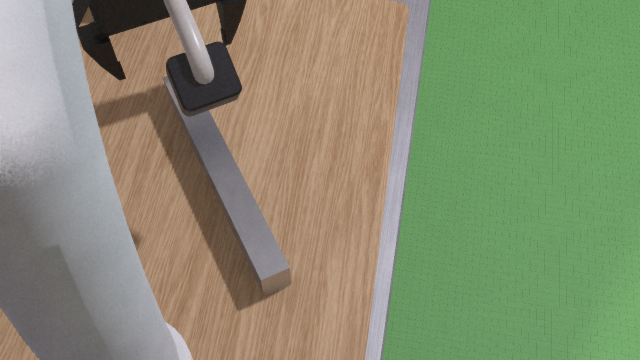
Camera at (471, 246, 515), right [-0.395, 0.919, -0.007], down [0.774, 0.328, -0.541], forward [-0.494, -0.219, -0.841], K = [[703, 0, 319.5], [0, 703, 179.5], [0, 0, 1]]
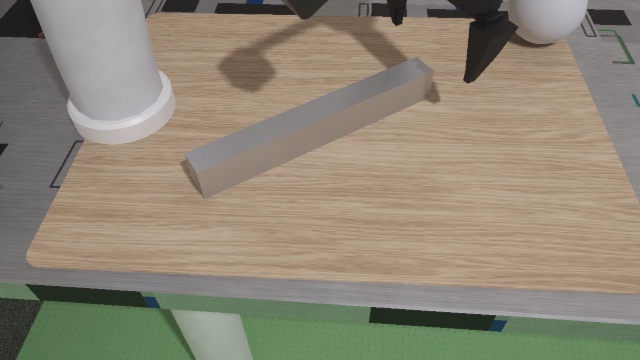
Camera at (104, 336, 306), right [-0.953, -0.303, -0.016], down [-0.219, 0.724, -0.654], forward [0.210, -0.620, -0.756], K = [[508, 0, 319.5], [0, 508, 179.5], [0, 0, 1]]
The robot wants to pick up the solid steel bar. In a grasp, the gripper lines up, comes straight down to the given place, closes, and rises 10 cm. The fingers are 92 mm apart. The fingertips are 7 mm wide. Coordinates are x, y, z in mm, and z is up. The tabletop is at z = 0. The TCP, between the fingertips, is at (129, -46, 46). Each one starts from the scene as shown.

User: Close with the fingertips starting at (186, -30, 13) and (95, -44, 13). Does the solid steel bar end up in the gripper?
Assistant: No.

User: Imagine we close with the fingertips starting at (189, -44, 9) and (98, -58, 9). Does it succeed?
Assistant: No

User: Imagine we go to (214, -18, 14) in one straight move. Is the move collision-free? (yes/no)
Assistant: no
